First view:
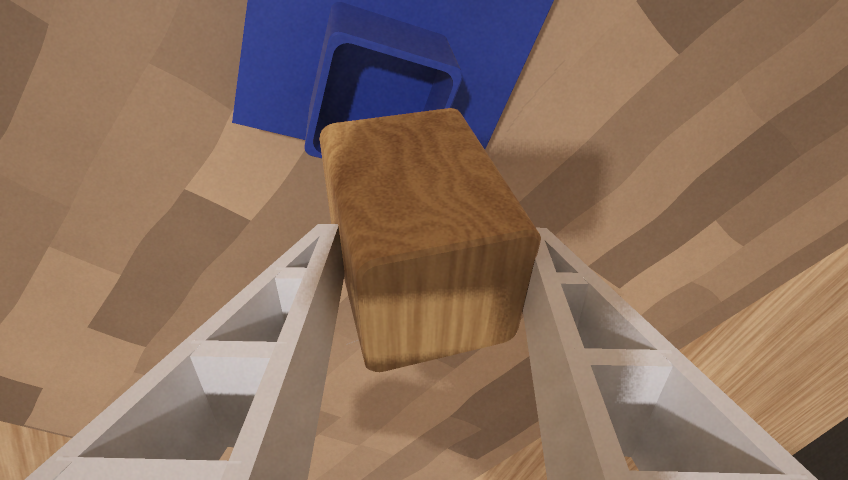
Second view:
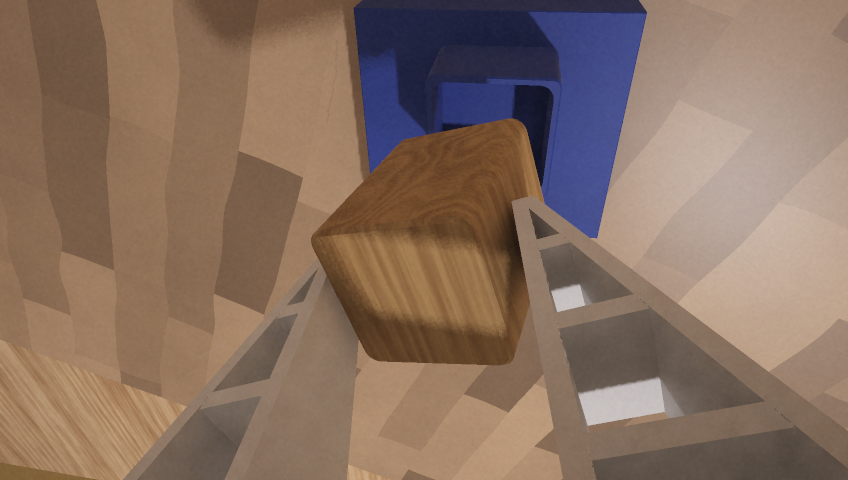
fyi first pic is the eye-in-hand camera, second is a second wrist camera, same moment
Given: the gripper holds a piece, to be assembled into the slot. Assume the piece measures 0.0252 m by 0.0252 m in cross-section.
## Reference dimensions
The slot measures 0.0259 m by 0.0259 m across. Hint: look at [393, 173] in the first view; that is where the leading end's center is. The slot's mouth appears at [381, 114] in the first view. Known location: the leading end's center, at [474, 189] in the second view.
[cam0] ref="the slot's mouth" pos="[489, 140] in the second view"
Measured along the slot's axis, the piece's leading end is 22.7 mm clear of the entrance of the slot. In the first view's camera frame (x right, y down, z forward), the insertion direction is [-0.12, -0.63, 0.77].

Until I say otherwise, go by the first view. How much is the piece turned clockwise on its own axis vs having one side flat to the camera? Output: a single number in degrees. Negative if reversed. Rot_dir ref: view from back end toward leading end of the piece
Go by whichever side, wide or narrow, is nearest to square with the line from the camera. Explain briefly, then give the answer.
Across its leading end, its midline runs from [329, 183] to [454, 164]
Square to the camera, that would run from [333, 198] to [452, 149]
So it's rolled about 17° clockwise
Final answer: 17
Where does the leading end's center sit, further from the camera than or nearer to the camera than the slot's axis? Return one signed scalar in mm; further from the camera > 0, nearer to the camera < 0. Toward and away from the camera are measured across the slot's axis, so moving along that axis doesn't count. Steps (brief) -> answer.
The first view: leading end at [393, 173], slot at [381, 114]
The second view: leading end at [474, 189], slot at [489, 140]
Let g be the gap along the axis, d the offset away from the first view's camera, and s the offset to the right in the first view
s ≈ 0.8 mm
In the first view it looks 10.9 mm out along the axis: 0.44 g + 0.9 d - 0.01 s = 10.9
In the second view it looks 9.5 mm out along the axis: 0.44 g - 0.79 d + 0.43 s = 9.5
Solving: g = 22.7 mm, d = 1.0 mm
Final answer: 1.0
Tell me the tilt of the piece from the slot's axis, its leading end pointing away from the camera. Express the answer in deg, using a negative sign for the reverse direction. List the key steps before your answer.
Leading end at [393, 173]
30 mm back along its center line: [442, 293]
If it were straight, that would be at [408, 286]
The difference has a component of 13.8 px further from the camera
At about 4.9 px/mm, that's 13.8 / 4.9 = 2.8 mm
Its back end leans asin(2.8 / 30) = 5° that way, so its leading end points nearer to the camera
Final answer: -5
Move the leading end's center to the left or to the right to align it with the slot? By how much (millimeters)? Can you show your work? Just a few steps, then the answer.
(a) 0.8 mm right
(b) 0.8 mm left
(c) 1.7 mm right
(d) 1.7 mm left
Leading end at [393, 173], slot at [381, 114]
Gap along the axis ≈ 22.7 mm
Pushed straight in, it lands at [385, 118]
Its miss has a component of 3.8 px to the right
Scale that way ≈ 4.57 px/mm
Offset = 3.8 / 4.57 = 0.8 mm
Final answer: b
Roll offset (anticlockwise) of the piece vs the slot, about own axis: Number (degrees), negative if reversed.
19
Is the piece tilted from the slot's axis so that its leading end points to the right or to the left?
Left
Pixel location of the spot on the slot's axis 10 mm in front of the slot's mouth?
[384, 136]
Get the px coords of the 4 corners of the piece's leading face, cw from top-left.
[321, 126], [458, 108], [450, 211], [335, 231]
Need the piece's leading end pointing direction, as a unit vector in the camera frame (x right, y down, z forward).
[-0.28, -0.67, 0.68]
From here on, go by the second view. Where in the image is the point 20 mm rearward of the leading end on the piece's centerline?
[440, 249]
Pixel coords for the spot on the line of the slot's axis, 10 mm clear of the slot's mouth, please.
[485, 161]
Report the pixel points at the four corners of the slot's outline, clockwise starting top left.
[431, 81], [555, 86], [541, 193], [433, 186]
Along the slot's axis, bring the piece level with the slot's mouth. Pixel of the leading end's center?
[483, 137]
